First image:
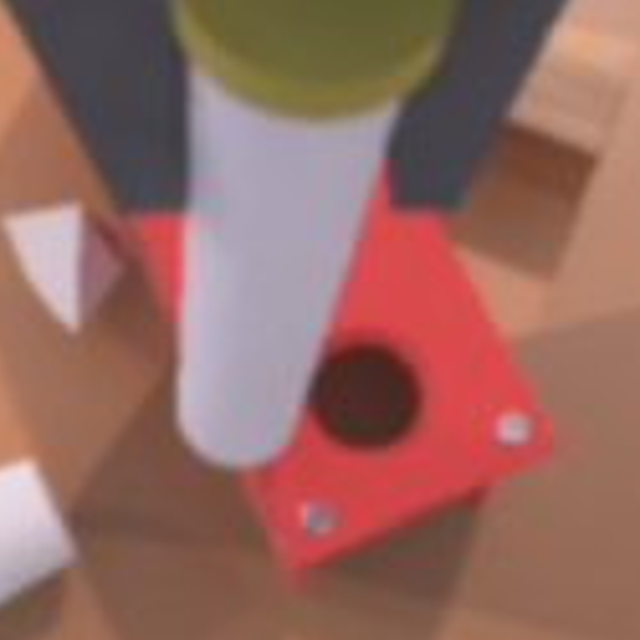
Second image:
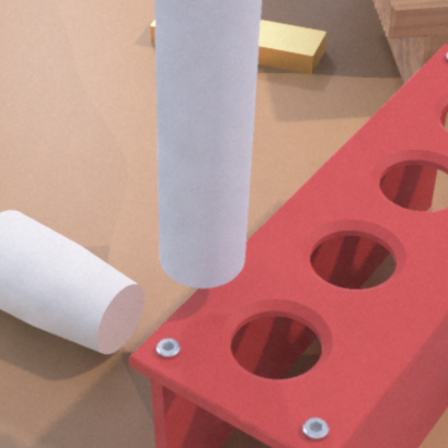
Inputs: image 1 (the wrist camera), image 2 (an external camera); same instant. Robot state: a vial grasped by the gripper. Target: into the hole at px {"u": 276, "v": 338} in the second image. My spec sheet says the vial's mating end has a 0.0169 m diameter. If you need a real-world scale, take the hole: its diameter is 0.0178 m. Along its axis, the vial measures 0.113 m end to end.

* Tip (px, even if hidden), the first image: [237, 411]
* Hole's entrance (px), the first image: [365, 392]
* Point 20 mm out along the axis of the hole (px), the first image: [376, 350]
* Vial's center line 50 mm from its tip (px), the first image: [259, 286]
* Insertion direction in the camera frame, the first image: [-0.03, 0.34, 0.94]
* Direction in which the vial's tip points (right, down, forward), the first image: [-0.10, 0.34, 0.94]
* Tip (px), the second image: [202, 259]
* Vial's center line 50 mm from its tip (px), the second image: [206, 53]
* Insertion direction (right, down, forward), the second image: [0.05, 0.72, 0.69]
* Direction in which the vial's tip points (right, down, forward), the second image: [0.02, 0.68, 0.73]
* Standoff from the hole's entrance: 7.8 mm
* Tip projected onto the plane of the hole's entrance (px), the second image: [202, 287]
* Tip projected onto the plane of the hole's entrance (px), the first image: [238, 426]
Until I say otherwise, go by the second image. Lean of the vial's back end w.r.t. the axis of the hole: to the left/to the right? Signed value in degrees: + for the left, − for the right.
-2
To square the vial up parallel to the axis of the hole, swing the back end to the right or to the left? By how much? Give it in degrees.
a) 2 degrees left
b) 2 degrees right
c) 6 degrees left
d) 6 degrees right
a
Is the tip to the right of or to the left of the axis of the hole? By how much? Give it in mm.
Left, 14.6 mm
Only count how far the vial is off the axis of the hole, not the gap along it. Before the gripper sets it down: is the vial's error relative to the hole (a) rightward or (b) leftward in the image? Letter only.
b
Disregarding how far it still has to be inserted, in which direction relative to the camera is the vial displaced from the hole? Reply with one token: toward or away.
away
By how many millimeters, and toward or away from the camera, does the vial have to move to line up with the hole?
13.8 mm toward the camera.
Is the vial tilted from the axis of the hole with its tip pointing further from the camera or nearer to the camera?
Further
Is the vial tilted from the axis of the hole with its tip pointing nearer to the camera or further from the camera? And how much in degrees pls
Further, 3 degrees
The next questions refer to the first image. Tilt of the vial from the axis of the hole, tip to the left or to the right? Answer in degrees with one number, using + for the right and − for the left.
-4
